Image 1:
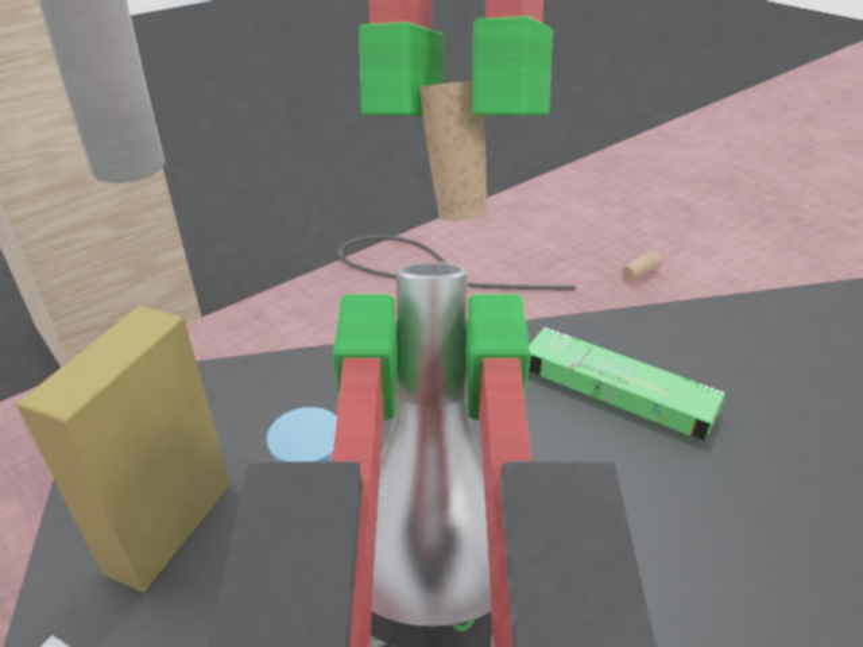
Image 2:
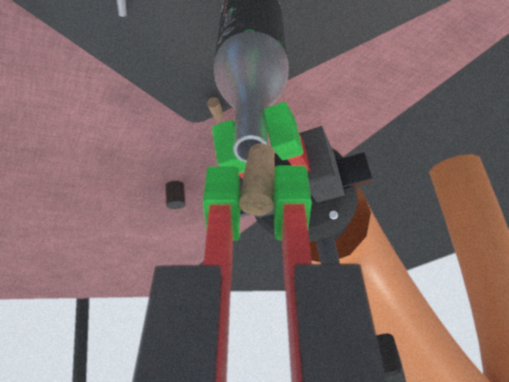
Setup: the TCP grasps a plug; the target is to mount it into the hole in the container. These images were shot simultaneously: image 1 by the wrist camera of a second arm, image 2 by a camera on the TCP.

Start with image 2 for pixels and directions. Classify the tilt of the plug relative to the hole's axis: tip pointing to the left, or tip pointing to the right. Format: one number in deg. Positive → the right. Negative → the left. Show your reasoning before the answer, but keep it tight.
Tip at (261, 152)
20 mm back along its center line: (257, 192)
If it were straight, that would be at (262, 189)
The difference has a component of 5.2 px to the left
At about 2.9 px/mm, that's 5.2 / 2.9 = 1.8 mm
Its tail end leans asin(1.8 / 20) = 5° that way, so its tip points to the right
So: 5
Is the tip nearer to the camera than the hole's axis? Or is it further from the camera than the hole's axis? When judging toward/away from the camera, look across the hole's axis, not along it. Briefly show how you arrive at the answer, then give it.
Image 2: tip at (261, 152), hole at (250, 150)
Image 1: tip at (463, 215), hole at (431, 269)
Let g be the gap along the axis, d the offset away from image 2's camera, and s the offset to the right in image 2
s ≈ 4.2 mm
In image 2 it looks 0.9 mm out along the axis: 0.63 g + 0.78 d - 0.02 s = 0.9
In image 1 it looks 10.8 mm out along the axis: 0.98 g - 0.19 d - 0.07 s = 10.8
Solving: g = 10.0 mm, d = -6.8 mm
So: nearer
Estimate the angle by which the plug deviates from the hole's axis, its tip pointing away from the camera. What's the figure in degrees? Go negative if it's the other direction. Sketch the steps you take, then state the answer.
If it were straight, the plug would be seen about 39° from end-on
It's seen about 44° from end-on
Its tail end leans 44 - 39 = 5° further from the camera, so its tip points nearer to the camera
So: -5
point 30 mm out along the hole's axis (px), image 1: (431, 111)
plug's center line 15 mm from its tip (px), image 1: (455, 139)
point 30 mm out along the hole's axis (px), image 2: (250, 203)
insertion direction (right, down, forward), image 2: [0.00, -0.70, 0.71]
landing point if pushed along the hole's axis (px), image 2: (261, 136)
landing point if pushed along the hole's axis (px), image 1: (462, 264)
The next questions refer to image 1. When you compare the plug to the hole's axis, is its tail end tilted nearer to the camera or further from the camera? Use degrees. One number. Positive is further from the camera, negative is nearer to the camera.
-2
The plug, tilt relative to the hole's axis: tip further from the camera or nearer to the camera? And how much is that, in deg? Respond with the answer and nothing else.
2° further
